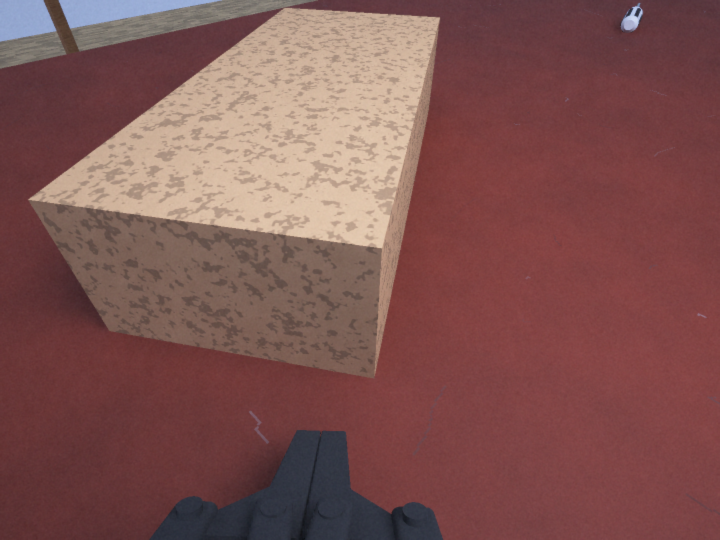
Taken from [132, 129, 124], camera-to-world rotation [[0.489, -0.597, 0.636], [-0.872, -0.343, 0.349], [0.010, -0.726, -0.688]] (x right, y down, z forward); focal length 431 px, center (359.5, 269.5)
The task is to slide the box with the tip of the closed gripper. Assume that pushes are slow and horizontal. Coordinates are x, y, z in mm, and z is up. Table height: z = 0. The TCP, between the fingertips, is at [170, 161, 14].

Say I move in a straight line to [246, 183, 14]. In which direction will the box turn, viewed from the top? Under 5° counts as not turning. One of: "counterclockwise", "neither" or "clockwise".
counterclockwise

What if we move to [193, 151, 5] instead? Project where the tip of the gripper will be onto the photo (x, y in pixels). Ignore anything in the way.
[392, 412]

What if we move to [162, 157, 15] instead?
[317, 482]

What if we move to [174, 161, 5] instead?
[330, 451]
